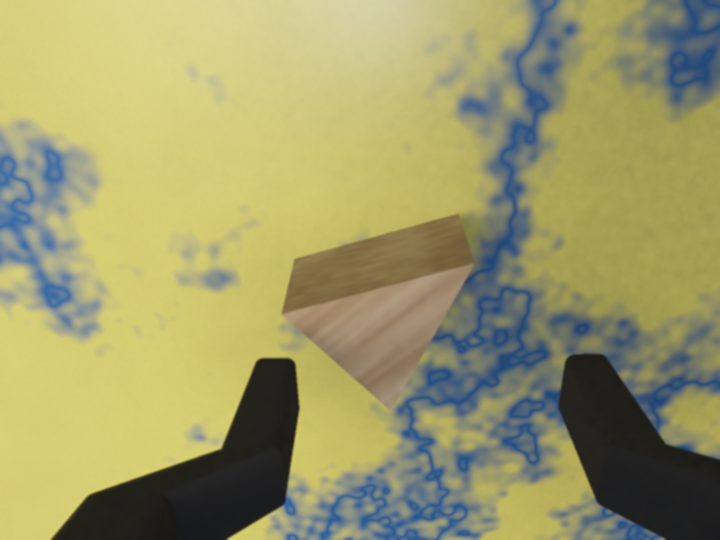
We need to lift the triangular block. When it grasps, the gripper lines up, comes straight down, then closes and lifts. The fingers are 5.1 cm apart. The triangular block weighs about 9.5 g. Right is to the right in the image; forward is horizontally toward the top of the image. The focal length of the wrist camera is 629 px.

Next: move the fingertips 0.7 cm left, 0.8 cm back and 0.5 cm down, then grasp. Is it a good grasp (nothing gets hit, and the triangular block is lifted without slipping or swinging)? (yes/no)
no
